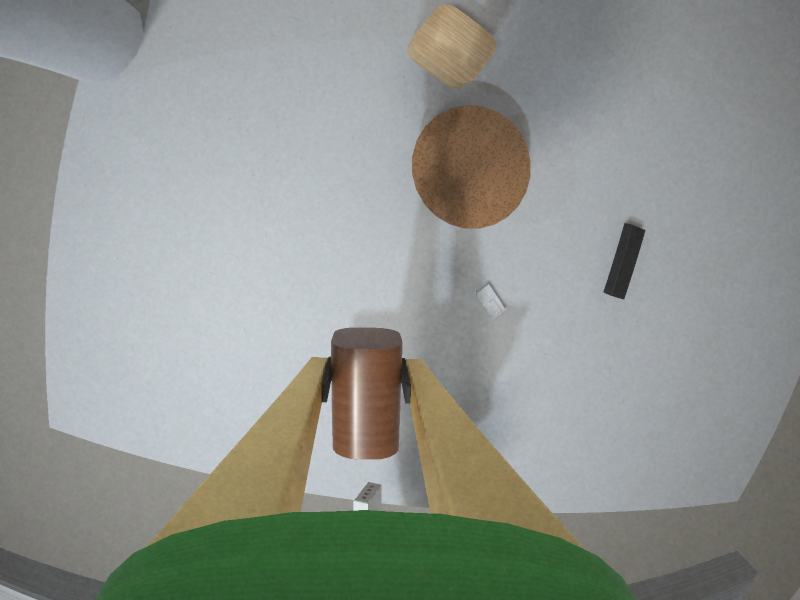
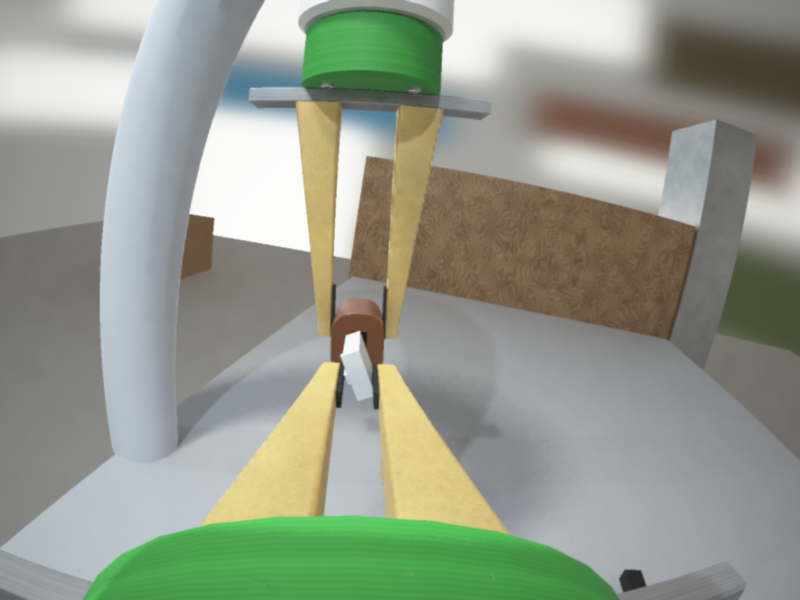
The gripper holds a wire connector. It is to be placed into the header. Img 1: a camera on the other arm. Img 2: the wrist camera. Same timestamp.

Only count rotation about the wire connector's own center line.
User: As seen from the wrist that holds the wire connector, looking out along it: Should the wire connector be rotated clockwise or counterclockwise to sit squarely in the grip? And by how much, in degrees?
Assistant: clockwise, 21°
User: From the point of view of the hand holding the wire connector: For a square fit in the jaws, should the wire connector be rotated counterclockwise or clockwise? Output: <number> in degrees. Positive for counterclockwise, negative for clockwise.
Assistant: -21
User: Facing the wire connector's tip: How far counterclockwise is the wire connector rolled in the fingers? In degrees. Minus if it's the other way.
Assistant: -21
